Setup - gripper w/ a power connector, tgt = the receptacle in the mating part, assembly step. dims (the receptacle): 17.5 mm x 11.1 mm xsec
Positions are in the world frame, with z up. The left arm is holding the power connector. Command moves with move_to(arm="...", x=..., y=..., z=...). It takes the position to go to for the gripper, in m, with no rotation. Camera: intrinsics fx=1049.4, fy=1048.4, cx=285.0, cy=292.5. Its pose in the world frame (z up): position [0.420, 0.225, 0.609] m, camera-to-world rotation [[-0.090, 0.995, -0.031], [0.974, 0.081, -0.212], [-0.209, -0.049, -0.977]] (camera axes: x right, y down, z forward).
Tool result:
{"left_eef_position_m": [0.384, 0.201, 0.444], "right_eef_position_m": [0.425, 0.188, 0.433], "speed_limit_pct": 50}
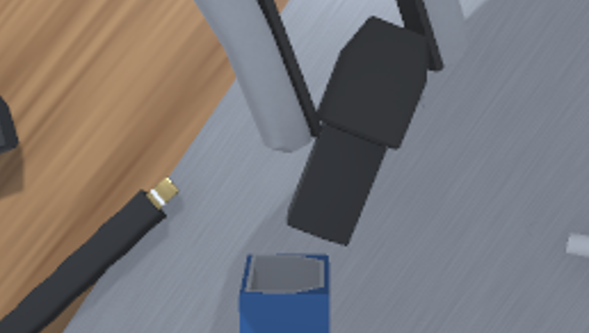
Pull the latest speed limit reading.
50%
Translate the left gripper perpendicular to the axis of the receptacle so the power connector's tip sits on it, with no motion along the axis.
move_to(arm="left", x=0.384, y=0.196, z=0.443)
